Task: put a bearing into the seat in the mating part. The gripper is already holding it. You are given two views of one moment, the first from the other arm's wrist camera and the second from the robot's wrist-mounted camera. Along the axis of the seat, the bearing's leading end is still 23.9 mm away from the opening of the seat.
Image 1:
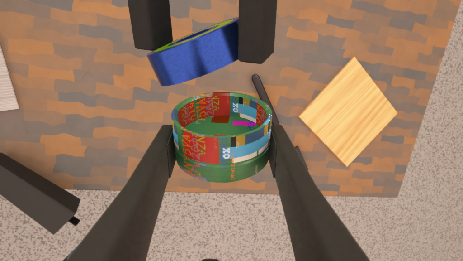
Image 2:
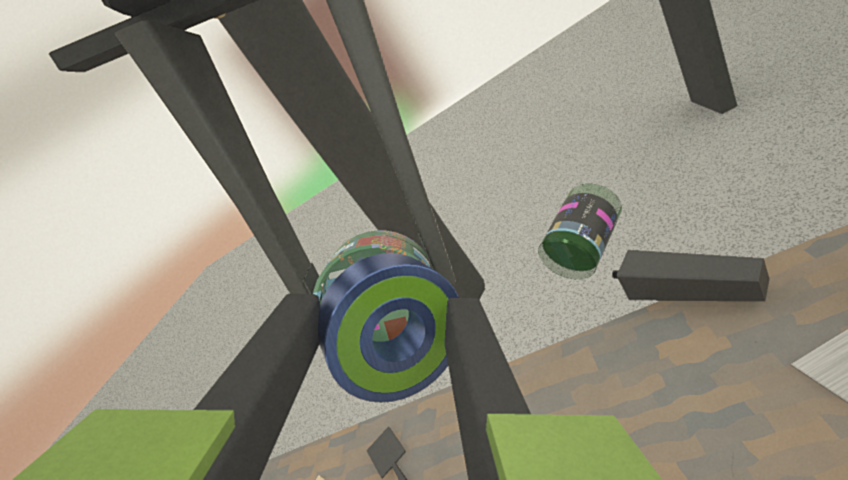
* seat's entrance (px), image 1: (221, 111)
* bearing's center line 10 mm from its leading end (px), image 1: (196, 42)
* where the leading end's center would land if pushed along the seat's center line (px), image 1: (207, 115)
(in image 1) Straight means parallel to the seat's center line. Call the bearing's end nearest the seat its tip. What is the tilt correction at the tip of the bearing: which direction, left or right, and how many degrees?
Left, 20°
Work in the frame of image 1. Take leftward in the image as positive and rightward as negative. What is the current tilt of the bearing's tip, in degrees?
-20°
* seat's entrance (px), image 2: (376, 306)
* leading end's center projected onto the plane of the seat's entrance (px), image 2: (388, 290)
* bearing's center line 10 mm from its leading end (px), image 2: (395, 331)
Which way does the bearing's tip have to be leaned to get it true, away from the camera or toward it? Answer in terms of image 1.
Away
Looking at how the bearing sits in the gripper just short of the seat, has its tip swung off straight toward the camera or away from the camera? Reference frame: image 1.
Its tip has swung 9° toward the camera.
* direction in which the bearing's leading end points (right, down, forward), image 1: [0.35, 0.86, 0.36]
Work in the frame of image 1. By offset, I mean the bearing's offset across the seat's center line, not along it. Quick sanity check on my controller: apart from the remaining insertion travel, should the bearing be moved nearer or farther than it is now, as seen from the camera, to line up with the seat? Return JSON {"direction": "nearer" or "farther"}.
{"direction": "farther"}
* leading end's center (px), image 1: (205, 65)
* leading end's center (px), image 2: (384, 318)
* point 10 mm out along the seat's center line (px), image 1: (221, 91)
